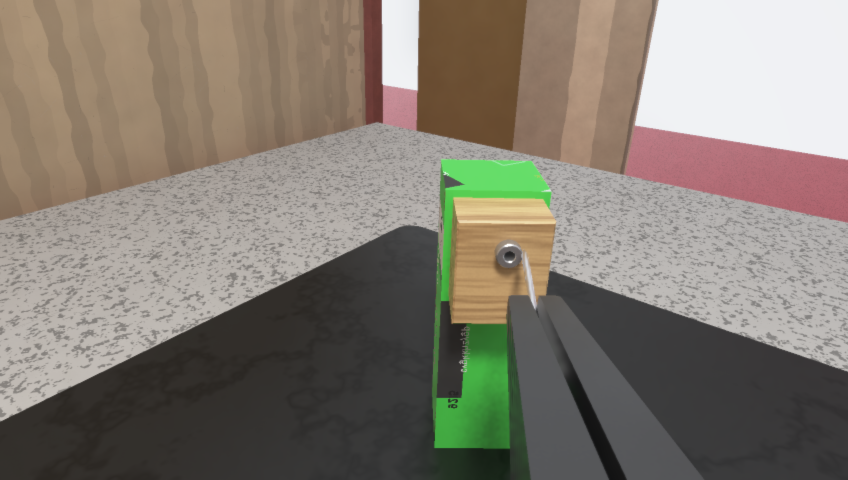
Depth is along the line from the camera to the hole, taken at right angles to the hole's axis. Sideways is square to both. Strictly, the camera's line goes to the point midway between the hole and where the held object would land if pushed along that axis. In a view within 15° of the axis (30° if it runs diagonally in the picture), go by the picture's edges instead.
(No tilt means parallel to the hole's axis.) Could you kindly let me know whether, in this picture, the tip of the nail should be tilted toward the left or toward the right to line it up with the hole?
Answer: The tip should be tilted toward the left.
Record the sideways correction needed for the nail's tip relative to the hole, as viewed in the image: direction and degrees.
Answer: Left, 8°
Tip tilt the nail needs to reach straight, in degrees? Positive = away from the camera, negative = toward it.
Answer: +7°
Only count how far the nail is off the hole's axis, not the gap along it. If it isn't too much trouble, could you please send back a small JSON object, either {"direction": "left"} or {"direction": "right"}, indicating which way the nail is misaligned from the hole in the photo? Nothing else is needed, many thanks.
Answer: {"direction": "right"}
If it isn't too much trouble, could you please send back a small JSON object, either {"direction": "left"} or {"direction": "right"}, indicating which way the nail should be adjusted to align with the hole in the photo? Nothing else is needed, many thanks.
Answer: {"direction": "left"}
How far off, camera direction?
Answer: 2.3 mm too close to the camera.
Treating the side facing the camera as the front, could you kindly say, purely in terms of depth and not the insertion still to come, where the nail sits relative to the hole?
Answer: In front of it
